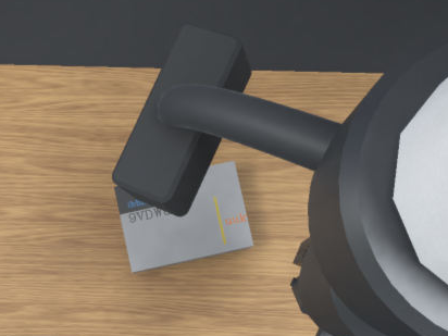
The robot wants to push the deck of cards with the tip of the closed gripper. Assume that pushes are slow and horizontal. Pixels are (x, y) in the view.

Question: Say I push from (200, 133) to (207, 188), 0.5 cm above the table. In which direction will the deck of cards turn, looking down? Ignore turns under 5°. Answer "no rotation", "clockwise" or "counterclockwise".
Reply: clockwise
